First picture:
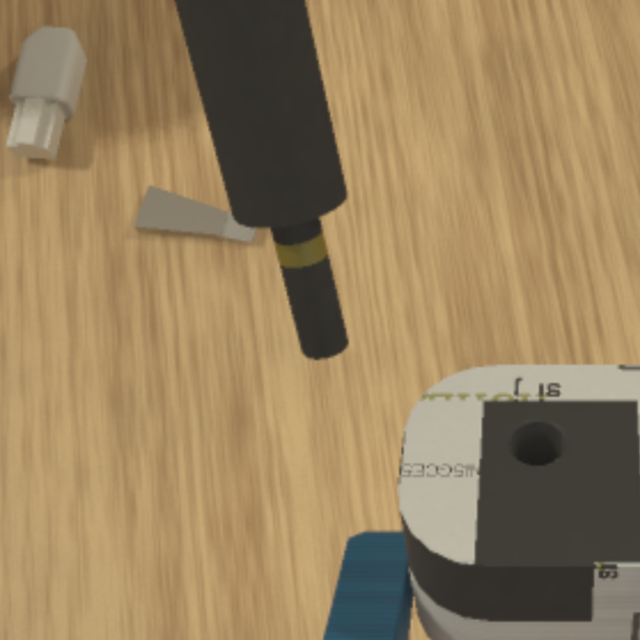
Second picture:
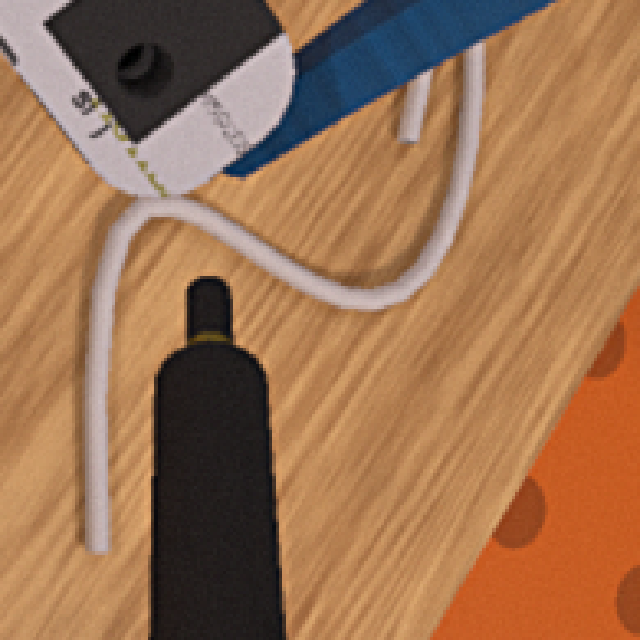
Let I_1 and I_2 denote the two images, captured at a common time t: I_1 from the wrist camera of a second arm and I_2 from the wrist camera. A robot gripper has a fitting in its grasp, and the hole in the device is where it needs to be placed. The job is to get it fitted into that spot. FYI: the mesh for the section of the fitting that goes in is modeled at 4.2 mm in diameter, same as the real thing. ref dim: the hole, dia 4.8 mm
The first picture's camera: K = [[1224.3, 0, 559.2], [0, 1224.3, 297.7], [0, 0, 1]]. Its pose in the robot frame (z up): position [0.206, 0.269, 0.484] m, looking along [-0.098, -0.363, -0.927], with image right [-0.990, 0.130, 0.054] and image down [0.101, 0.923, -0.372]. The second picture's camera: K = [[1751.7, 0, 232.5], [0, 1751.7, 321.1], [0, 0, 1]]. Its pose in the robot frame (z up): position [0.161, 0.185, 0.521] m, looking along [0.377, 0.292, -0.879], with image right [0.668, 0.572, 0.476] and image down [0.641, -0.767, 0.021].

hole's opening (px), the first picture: (537, 441)
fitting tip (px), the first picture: (325, 348)
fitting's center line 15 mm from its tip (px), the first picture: (287, 191)
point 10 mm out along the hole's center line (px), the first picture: (535, 365)
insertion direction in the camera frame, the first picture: [0.00, 0.70, 0.72]
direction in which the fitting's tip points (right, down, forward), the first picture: [0.12, 0.88, 0.45]
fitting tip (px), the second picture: (208, 293)
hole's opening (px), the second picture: (144, 71)
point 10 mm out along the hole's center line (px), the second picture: (166, 93)
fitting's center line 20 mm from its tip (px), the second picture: (212, 433)
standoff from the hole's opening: 0.0039 m
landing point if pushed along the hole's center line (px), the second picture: (199, 280)
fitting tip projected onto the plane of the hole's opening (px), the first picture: (331, 377)
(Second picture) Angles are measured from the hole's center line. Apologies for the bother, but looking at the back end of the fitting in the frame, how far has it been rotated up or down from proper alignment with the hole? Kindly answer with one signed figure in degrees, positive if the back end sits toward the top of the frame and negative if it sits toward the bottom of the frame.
-16°
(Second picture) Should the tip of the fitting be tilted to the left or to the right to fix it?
The tip should be tilted to the left.
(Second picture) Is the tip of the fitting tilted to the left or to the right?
The tip is tilted to the right.
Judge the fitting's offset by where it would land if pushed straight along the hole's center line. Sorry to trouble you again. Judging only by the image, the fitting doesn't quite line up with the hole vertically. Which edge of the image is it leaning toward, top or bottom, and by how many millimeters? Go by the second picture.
Bottom, 19.5 mm
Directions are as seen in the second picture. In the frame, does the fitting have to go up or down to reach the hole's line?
It has to go up in the frame.
